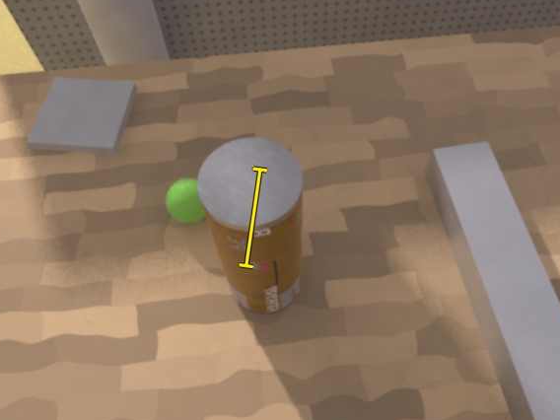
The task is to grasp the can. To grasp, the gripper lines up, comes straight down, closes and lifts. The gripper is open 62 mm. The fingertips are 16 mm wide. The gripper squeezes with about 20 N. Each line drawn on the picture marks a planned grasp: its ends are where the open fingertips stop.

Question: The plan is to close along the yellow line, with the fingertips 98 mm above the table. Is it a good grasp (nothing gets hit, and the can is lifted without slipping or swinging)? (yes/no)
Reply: yes
